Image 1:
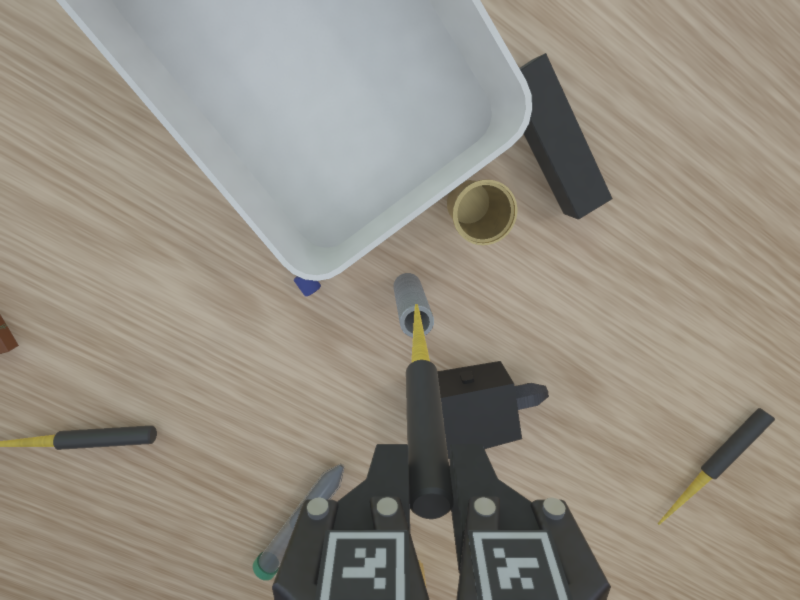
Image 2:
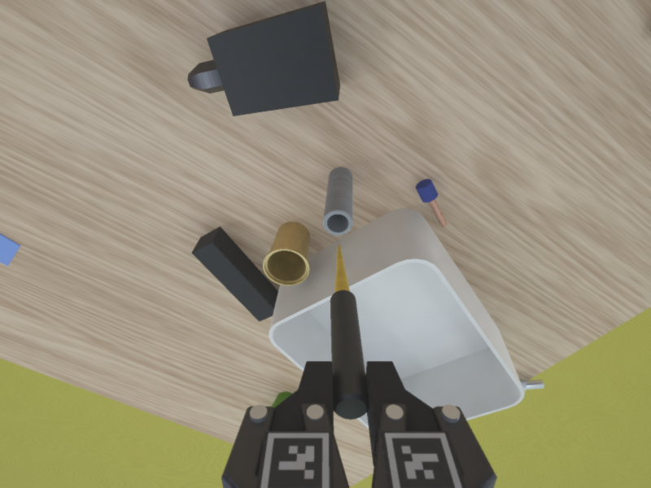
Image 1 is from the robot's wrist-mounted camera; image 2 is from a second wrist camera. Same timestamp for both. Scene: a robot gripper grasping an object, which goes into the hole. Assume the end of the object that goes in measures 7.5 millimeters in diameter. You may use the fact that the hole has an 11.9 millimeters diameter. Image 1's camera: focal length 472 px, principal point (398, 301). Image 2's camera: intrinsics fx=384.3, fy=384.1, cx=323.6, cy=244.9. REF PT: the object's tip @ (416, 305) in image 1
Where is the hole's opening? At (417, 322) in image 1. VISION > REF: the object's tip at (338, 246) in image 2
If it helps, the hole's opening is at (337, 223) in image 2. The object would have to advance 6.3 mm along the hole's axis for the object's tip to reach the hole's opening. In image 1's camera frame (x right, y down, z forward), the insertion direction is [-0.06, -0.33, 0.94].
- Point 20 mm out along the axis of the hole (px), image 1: (421, 339)
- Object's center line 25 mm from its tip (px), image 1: (418, 334)
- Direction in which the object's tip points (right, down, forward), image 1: [0.00, -0.46, 0.89]
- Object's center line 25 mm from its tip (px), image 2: (340, 269)
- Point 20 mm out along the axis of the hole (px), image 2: (336, 244)
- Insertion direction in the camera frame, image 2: [0.06, -0.58, 0.82]
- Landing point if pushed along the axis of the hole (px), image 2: (339, 239)
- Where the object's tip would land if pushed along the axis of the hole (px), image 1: (415, 300)

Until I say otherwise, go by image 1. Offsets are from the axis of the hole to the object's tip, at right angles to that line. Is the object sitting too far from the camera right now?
No

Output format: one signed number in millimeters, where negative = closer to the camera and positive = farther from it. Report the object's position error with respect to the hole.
-10.6

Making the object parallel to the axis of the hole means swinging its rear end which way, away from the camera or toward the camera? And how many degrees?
7 degrees toward

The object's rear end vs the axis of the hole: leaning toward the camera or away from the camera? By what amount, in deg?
7 degrees away

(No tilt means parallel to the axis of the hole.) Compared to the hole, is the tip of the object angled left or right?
Right.

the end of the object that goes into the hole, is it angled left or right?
right

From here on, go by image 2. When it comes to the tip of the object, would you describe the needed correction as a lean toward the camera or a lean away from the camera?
Toward

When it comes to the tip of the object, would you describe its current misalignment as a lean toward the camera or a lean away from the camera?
Away
